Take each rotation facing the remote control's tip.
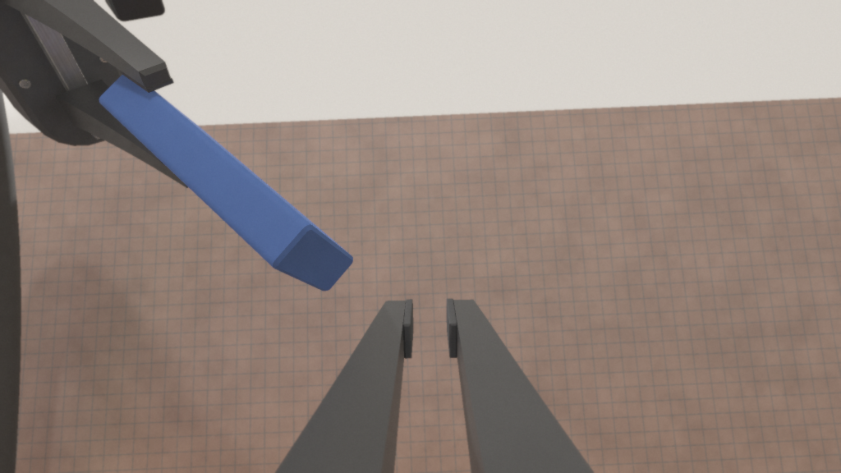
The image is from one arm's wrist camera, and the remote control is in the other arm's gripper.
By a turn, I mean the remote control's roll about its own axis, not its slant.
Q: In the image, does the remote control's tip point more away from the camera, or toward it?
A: toward
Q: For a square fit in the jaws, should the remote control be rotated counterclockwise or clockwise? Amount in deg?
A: 28° clockwise
